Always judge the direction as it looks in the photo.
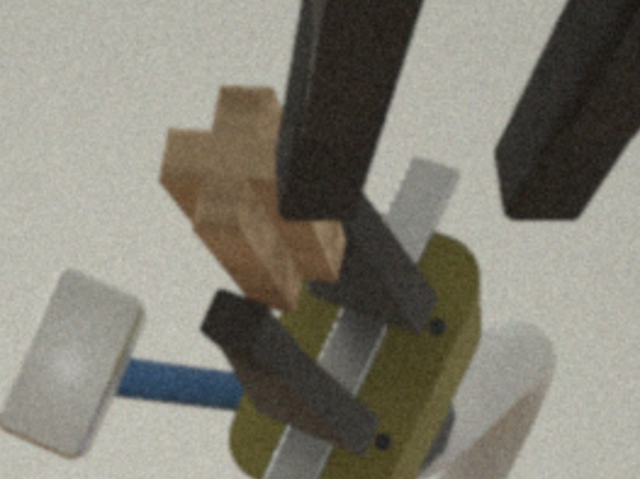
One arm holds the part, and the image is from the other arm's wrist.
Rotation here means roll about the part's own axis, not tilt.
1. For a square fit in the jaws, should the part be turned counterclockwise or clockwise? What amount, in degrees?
14 deg clockwise
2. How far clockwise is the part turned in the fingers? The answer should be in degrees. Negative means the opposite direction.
-14
